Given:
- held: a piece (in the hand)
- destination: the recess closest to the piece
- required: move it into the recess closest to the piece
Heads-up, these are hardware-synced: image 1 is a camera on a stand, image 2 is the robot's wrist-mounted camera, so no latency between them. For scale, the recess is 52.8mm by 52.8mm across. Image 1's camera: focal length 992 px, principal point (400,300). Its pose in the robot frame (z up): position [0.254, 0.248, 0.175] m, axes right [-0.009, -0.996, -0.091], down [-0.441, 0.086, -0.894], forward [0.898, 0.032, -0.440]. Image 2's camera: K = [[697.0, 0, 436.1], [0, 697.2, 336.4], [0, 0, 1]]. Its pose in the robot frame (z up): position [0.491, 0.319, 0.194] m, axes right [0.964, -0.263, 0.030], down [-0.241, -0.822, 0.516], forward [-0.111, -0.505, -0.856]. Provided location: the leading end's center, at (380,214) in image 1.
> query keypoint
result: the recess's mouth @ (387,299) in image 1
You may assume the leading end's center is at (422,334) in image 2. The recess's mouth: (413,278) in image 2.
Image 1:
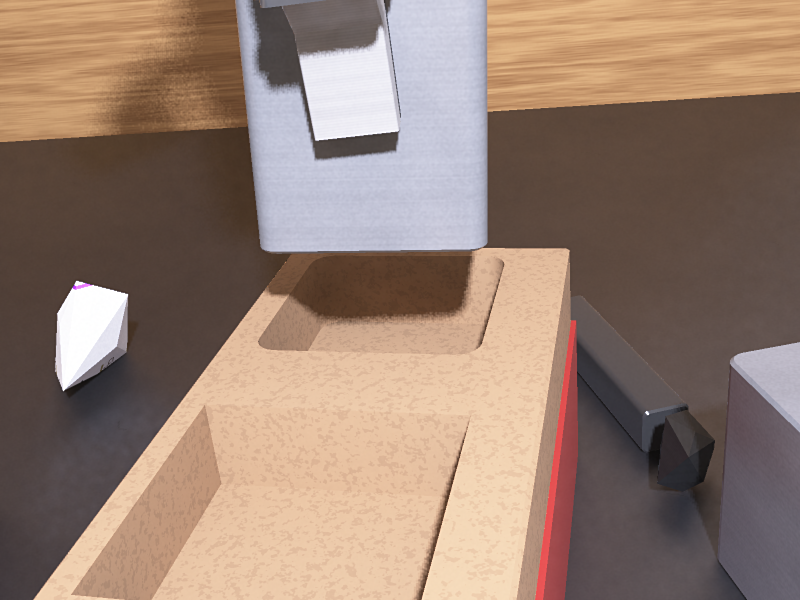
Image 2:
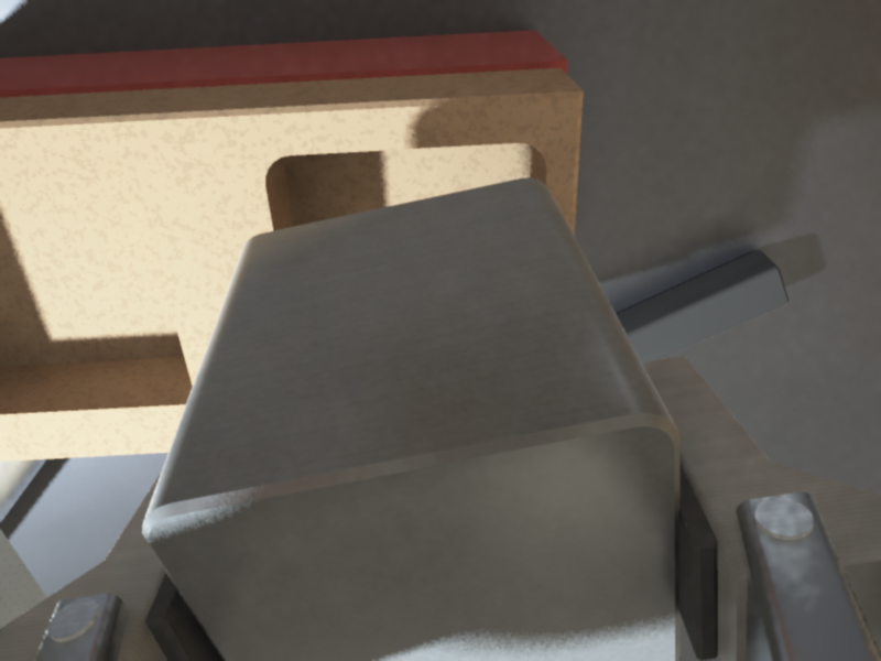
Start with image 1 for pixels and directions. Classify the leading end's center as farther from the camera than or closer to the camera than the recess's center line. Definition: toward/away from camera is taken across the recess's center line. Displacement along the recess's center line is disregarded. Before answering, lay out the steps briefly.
Image 1: leading end at (380,214), recess at (387,299)
Image 2: leading end at (422,334), recess at (413,278)
Let g be the gap along the axis, d the offset away from image 1's camera, and s the offset to the right in image 1
s ≈ 0.5 mm
In image 1 it looks 20.4 mm out along the axis: 0.9 g + 0.44 d = 20.4
In image 2 it looks 1.6 mm across the axis (right is positive): 0.95 d + 0.32 s = 1.6
Solving: g = 21.9 mm, d = 1.5 mm
Answer: farther
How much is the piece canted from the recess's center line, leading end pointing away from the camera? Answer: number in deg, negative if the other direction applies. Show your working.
If it were straight, the piece would be seen about 69° from end-on
It's seen about 70° from end-on
Its back end leans 70 - 69 = 1° farther from the camera, so its leading end points closer to the camera
Answer: -1
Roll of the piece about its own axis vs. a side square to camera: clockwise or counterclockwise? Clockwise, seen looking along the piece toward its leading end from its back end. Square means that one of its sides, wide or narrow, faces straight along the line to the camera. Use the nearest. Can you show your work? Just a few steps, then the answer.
Across its leading end, its midline runs from (280,215) to (482,213)
Square to the camera, that would run from (279,219) to (481,209)
So it's rolled about 6° clockwise
Answer: clockwise
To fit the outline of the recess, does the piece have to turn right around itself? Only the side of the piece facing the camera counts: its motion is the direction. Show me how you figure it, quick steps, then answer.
Across its leading end, its midline runs from (280,215) to (482,213)
Matched to the recess, that would run from (284,210) to (481,218)
So it's rolled about 9° right
Answer: no
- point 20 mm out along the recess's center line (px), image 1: (379,224)
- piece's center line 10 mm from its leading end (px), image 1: (378,174)
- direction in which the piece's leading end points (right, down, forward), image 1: [0.04, 0.91, 0.42]
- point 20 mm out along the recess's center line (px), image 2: (413,328)
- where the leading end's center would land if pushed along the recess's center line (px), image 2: (420,278)
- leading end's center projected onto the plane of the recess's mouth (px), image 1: (389,296)
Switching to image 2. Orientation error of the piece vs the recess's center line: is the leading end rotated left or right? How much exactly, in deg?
2° left
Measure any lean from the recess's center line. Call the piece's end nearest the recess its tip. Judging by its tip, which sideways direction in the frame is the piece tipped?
Left
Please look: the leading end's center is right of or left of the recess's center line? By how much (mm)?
1.6 mm right
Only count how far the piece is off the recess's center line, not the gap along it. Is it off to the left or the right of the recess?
right
